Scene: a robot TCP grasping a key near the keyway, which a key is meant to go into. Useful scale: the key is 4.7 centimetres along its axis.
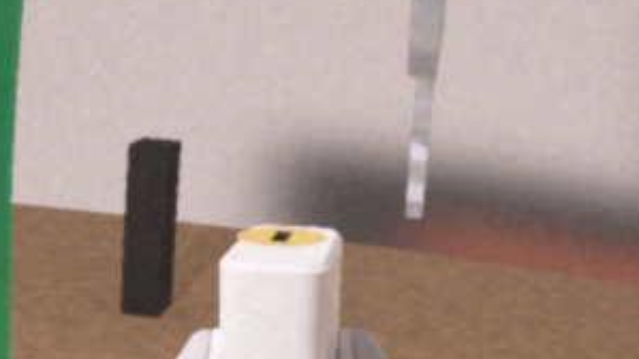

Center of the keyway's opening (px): (281, 236)
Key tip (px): (414, 213)
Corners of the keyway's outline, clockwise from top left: (277, 231), (293, 231), (286, 242), (269, 241)
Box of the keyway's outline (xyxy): [269, 231, 293, 242]
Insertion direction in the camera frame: [-0.03, 0.93, 0.36]
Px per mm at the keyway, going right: 7.2
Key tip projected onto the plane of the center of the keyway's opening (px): (410, 272)
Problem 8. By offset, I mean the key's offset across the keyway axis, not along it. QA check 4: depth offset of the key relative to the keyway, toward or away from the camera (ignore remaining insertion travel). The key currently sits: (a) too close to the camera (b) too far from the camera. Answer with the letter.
a
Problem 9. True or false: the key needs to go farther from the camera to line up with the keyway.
True
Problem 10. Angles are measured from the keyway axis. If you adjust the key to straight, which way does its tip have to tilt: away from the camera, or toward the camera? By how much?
Toward the camera, 17 degrees
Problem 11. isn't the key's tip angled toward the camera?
no
